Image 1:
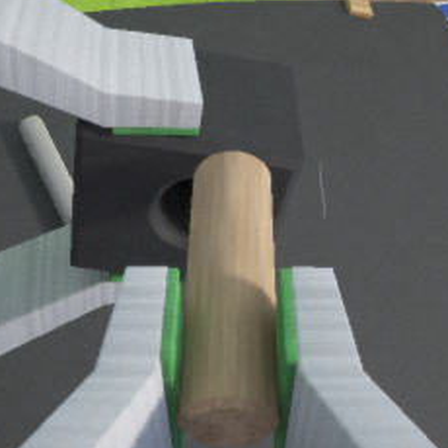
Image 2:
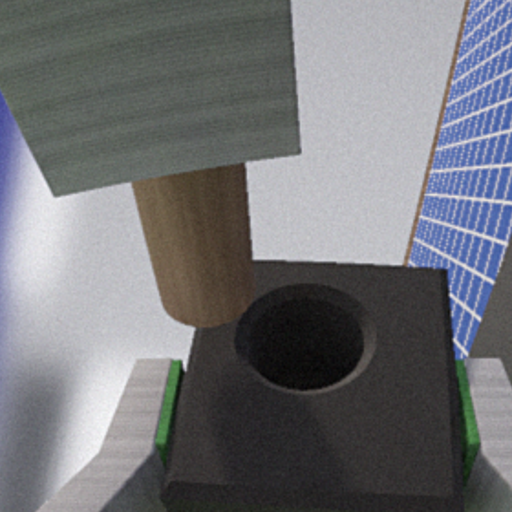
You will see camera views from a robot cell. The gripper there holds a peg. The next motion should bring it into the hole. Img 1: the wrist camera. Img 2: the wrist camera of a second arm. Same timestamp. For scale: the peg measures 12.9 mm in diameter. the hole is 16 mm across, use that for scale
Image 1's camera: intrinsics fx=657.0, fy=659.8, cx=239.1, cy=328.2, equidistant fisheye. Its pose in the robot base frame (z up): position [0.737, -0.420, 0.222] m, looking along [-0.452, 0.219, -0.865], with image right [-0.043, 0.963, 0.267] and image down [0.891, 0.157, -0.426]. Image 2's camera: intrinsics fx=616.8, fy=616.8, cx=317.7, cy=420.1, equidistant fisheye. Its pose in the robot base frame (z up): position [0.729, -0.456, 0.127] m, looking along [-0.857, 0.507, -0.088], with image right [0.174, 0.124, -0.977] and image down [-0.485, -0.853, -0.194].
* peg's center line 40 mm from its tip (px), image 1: (228, 382)
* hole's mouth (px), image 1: (199, 215)
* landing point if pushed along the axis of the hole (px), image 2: (212, 312)
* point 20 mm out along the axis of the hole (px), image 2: (300, 221)
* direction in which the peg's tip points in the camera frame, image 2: [-0.02, 0.51, 0.86]
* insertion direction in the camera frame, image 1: [-0.01, -0.80, 0.60]
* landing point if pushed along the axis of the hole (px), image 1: (232, 163)
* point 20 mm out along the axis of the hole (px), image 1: (195, 298)
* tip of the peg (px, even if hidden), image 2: (208, 296)
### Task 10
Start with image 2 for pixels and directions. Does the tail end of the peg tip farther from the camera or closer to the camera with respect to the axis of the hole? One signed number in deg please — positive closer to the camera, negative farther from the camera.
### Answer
+0.7
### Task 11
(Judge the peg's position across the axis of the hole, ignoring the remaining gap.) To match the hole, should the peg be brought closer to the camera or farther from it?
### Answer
Closer
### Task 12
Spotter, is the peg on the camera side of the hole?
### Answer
No
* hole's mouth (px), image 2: (305, 334)
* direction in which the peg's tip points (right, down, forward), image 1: [0.00, -0.81, 0.58]
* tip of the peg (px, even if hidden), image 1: (232, 176)
